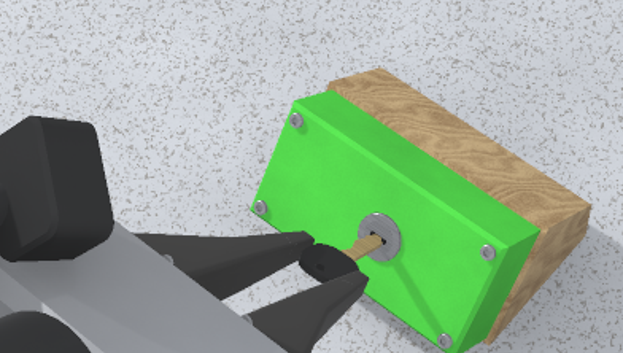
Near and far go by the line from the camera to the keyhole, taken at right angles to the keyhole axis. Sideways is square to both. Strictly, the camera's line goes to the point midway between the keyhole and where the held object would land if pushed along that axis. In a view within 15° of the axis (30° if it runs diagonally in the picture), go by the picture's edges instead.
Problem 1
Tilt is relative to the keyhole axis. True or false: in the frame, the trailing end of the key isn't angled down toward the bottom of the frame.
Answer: False

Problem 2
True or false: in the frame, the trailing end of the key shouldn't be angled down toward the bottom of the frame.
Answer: True

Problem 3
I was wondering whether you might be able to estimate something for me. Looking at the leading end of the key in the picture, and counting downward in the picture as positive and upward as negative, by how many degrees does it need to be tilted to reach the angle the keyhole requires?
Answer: +3°
